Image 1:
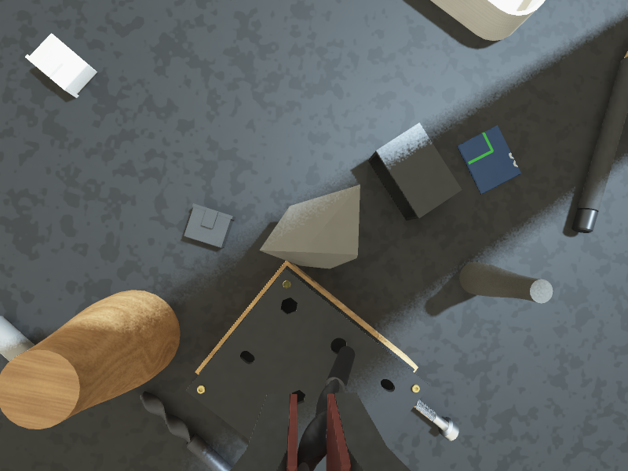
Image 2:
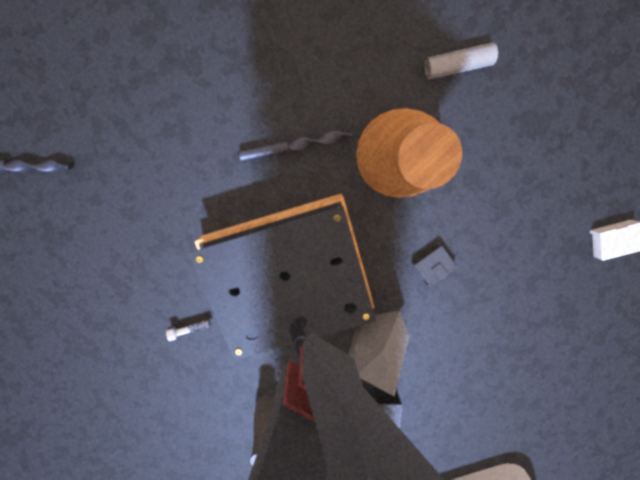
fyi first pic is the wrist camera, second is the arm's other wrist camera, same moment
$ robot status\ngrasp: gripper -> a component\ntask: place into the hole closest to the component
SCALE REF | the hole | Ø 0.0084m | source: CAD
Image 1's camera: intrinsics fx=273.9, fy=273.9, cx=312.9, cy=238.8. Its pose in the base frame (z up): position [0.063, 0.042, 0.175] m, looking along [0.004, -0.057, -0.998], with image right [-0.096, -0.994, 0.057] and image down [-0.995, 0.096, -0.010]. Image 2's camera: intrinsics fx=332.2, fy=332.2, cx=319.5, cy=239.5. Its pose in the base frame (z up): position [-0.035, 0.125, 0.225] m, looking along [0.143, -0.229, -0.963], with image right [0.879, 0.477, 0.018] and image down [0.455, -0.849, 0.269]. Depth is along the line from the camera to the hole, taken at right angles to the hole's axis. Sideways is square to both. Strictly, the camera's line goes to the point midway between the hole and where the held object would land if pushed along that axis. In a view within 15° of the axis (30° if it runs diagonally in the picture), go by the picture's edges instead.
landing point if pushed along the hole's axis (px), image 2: x=295, y=325
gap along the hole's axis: 4.2 mm
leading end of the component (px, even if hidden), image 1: x=347, y=353
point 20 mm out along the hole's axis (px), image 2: x=299, y=340

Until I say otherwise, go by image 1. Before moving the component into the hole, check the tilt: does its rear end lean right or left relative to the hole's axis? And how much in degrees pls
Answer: left, 18°

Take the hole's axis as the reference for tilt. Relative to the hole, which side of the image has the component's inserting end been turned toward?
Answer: Right

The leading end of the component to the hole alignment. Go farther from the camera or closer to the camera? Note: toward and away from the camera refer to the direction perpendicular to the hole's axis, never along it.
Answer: closer

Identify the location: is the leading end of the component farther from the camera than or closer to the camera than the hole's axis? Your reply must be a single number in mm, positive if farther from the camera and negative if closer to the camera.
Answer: 3.3
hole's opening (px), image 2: x=301, y=322
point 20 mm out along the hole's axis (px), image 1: x=345, y=363
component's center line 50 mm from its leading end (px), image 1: x=324, y=417
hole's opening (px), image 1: x=338, y=346
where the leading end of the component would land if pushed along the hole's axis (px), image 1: x=345, y=350
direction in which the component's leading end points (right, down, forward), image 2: [-0.18, 0.01, 0.98]
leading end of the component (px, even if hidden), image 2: x=294, y=328
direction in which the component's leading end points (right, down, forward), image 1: [0.27, -0.01, 0.96]
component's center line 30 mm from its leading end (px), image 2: x=301, y=342

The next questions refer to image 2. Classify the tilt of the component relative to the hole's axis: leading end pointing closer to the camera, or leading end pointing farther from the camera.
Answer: farther
